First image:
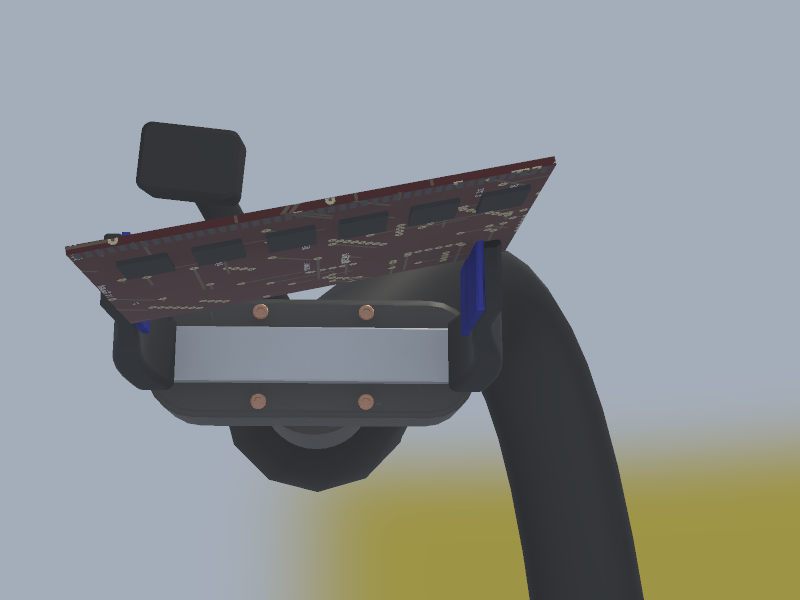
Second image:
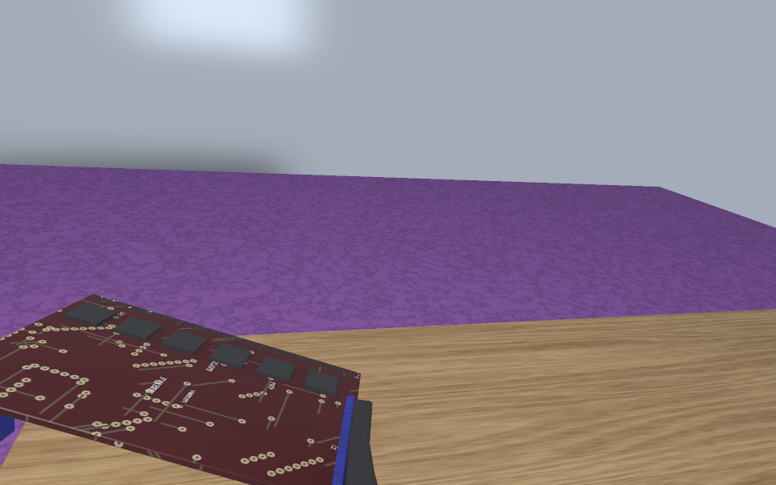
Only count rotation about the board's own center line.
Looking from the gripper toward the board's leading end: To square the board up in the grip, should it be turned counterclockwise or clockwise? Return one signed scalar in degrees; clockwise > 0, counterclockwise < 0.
-12
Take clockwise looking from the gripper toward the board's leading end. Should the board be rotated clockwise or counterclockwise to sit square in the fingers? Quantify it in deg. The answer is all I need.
Counterclockwise, 12 degrees
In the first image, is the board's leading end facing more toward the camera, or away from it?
Toward
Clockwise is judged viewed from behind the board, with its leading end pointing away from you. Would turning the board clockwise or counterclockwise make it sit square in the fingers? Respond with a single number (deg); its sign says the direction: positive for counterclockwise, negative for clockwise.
+12
